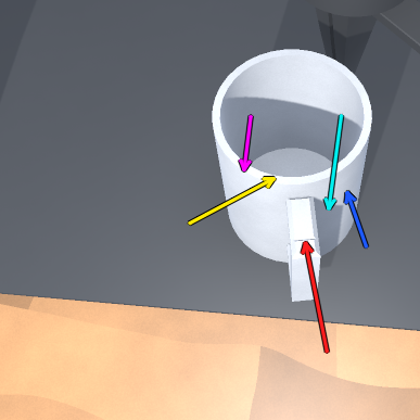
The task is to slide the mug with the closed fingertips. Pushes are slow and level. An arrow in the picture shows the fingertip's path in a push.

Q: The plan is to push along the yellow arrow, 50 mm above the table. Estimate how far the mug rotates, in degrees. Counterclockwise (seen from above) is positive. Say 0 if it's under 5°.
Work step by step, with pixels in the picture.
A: The push goes from [189, 223] to [273, 178].
In the picture, it goes mostly right.
The center of mass is at [293, 179]. Projected to the push's height, it's at [293, 169].
The push's line passes through the center of mass.
Pushing right, through the center of mass, slides it with almost no turn.
Answer: 0
